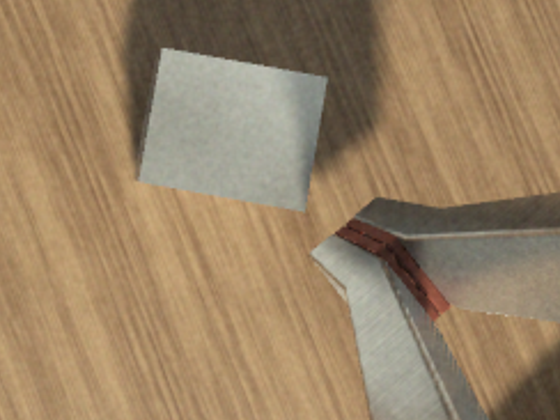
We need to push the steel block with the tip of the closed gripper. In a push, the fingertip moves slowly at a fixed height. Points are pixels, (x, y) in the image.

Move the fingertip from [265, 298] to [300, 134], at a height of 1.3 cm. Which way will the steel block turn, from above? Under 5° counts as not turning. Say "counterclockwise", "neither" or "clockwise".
counterclockwise
